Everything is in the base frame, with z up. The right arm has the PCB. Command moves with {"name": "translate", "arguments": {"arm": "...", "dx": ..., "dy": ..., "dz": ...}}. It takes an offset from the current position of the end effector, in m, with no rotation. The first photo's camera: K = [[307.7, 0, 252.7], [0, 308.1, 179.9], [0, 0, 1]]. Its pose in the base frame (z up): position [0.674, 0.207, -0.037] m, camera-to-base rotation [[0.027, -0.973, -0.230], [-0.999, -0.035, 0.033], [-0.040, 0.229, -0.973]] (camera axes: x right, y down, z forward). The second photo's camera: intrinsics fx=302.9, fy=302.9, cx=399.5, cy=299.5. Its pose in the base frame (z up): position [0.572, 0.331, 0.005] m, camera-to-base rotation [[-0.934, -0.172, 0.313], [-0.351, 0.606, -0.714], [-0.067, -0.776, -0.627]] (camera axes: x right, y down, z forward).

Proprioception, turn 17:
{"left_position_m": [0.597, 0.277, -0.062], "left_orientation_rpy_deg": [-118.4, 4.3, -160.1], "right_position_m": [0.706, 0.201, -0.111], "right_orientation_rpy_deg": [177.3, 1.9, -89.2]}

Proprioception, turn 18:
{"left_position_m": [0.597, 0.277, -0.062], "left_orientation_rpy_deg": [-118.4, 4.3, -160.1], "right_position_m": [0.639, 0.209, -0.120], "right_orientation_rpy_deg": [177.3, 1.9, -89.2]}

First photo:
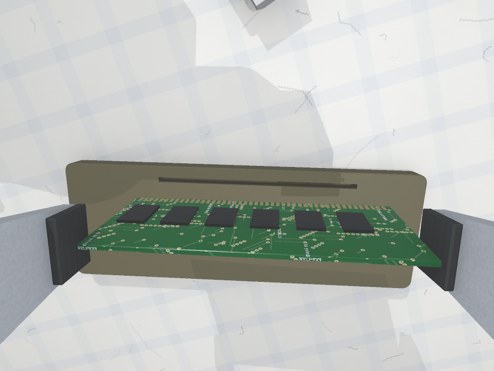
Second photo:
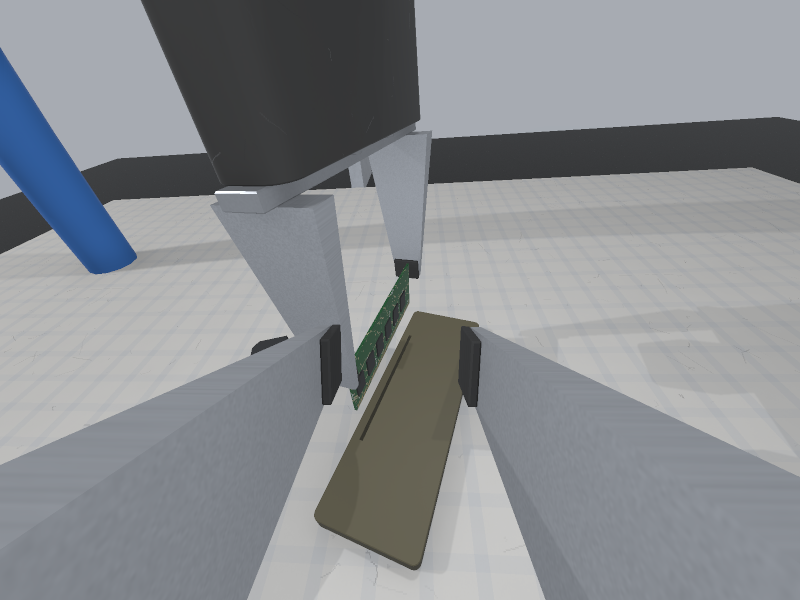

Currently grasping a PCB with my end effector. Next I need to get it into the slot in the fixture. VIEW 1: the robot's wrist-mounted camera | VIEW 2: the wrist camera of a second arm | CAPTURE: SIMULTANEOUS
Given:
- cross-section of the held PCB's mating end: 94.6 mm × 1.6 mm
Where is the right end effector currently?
[0.639, 0.209, -0.120]
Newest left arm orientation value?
[-118.4, 4.3, -160.1]
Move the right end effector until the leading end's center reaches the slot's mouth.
{"name": "translate", "arguments": {"arm": "right", "dx": 0.000, "dy": 0.002, "dz": -0.032}}
